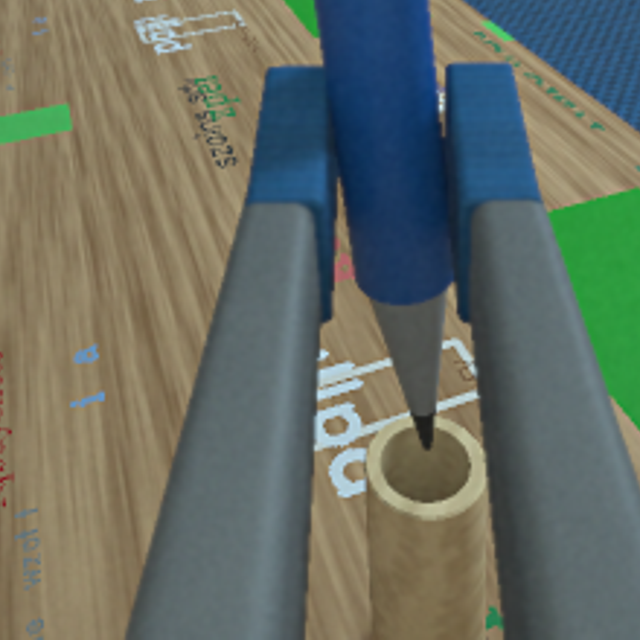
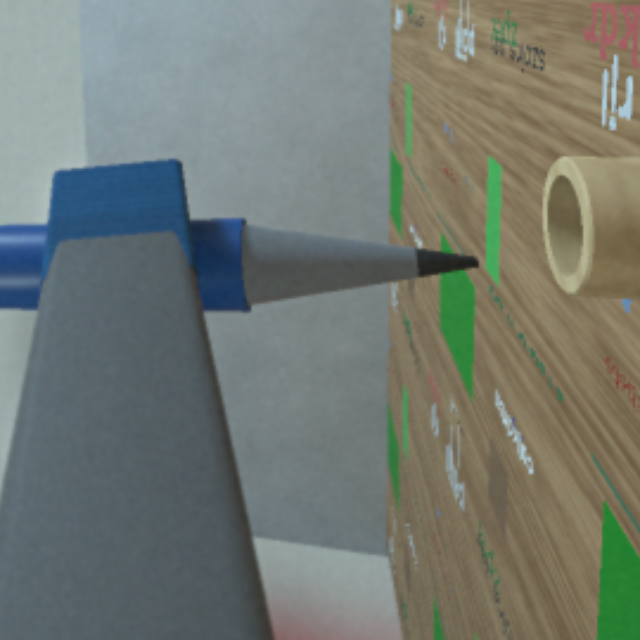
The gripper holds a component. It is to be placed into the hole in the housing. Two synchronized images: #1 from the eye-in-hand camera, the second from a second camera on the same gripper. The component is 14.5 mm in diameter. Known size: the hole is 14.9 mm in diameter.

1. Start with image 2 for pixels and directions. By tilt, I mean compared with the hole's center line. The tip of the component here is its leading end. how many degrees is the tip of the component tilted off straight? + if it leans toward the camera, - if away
+3.2°
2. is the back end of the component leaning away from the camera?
yes
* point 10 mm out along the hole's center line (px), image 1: [424, 415]
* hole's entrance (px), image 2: [563, 225]
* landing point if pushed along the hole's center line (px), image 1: [428, 511]
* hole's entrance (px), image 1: [425, 462]
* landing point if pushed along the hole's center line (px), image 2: [583, 267]
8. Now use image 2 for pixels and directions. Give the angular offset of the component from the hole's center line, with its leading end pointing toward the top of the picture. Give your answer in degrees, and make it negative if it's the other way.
3.6
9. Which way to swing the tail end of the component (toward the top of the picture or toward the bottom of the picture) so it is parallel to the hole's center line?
up
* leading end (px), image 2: [477, 262]
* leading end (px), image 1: [427, 446]
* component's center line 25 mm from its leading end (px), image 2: [295, 263]
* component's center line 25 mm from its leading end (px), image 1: [410, 312]
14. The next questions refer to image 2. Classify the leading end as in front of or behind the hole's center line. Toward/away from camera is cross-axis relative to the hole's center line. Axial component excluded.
in front
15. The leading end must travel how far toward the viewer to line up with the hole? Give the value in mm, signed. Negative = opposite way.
-6.8
